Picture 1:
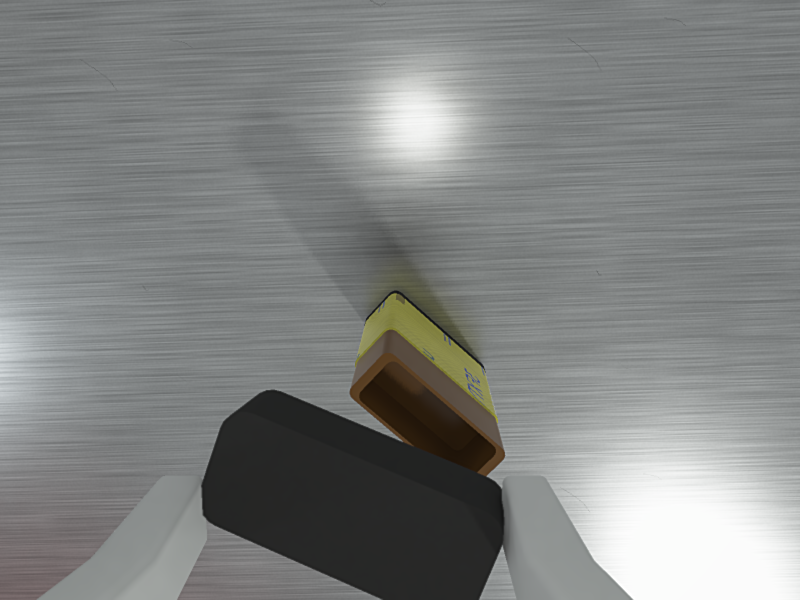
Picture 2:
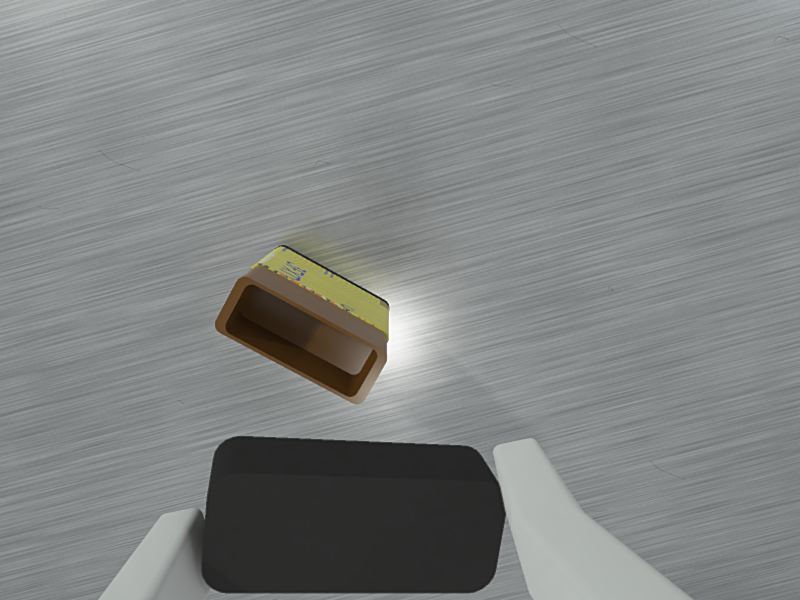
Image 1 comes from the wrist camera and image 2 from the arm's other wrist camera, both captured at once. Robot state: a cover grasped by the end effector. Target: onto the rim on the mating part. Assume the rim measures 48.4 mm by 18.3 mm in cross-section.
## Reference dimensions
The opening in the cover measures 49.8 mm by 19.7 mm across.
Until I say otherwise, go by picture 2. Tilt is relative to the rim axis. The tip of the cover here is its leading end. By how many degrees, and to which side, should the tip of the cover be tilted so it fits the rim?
10° to the right

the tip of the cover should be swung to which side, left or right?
right

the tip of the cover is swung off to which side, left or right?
left

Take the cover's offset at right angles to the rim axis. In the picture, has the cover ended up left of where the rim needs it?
No

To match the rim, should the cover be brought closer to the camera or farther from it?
Closer

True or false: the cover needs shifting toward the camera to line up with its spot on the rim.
True

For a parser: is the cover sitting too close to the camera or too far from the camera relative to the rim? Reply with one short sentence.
It is too far from the camera.

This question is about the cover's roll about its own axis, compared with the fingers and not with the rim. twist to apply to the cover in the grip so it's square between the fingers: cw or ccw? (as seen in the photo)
ccw

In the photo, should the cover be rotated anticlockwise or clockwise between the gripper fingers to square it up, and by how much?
It should be rotated 20° anticlockwise between the fingers.

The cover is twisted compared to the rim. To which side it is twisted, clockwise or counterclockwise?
Counterclockwise

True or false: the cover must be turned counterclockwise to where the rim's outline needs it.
False
